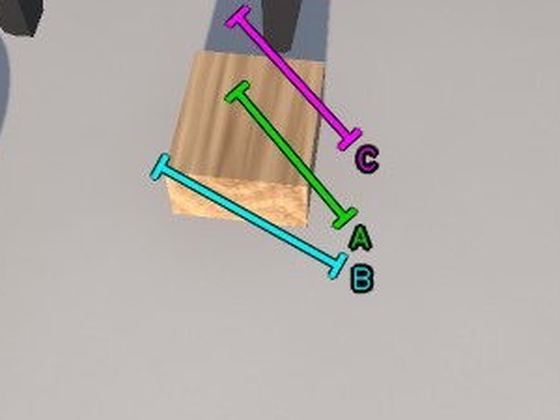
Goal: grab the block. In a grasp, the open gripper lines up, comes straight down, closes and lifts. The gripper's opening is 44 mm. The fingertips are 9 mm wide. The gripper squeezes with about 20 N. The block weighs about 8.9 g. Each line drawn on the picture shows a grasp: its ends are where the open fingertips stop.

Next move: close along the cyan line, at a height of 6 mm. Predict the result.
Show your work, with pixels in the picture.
Open fingertips: [160, 166] and [337, 265]
Way in: clear.
The fingers overlap it by 9 mm from their tips.
They meet a corner or a slope.
That's too steep for friction to hold.
Answer: It slips out as the fingers close.
